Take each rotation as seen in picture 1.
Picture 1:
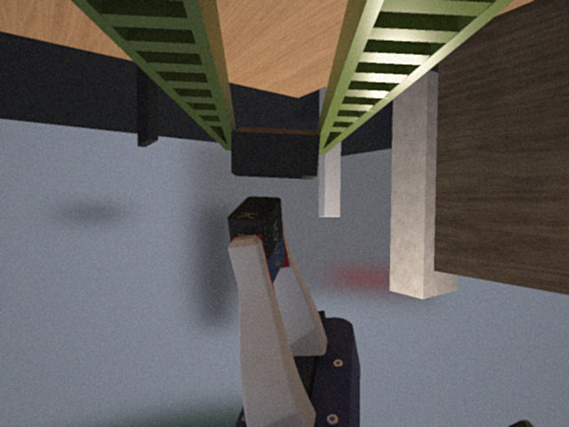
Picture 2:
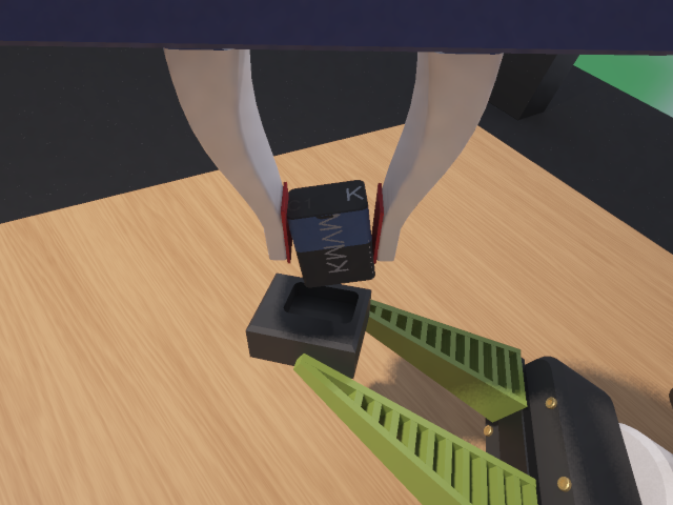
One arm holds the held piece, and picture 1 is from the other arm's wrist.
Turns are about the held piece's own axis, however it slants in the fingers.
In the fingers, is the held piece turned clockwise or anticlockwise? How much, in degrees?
3° clockwise
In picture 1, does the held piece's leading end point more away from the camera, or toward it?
Toward
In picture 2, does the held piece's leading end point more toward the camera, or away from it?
Away
